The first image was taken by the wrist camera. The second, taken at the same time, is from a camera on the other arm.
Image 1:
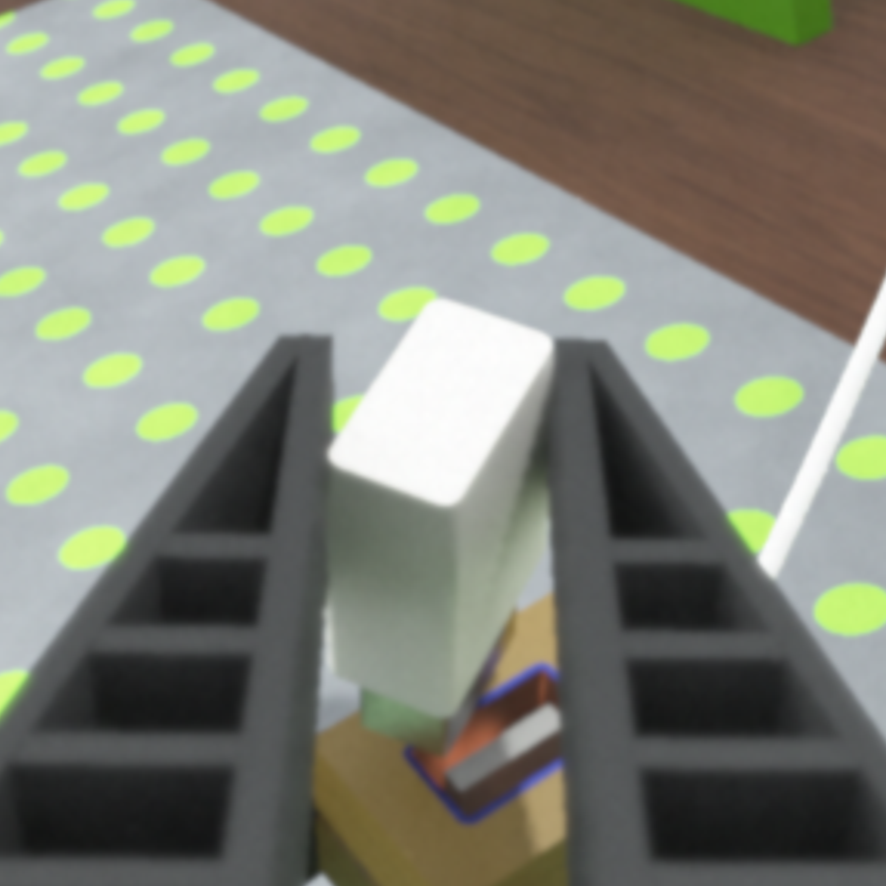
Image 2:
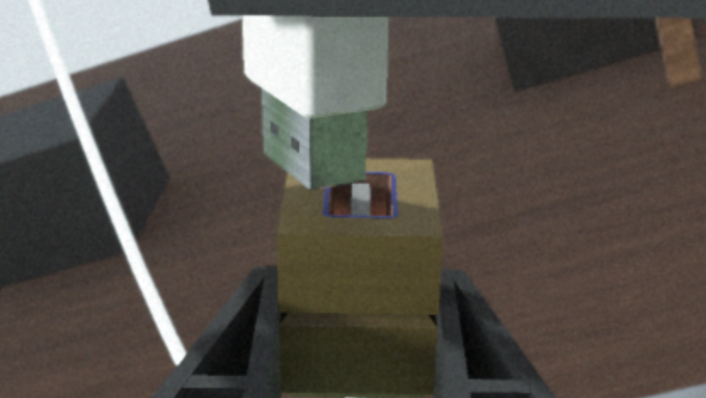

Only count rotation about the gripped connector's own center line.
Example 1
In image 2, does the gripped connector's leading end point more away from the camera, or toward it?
Away

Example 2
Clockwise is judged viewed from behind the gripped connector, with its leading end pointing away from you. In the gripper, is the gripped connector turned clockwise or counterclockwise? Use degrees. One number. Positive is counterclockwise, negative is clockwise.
-25

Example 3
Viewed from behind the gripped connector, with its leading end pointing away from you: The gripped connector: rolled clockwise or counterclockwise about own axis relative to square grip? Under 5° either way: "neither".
Clockwise

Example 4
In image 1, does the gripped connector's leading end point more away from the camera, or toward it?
Away

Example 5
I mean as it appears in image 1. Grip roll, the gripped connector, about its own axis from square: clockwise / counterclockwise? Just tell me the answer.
Clockwise

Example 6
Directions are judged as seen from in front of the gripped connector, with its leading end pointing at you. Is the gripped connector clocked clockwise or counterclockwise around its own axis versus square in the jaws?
Counterclockwise
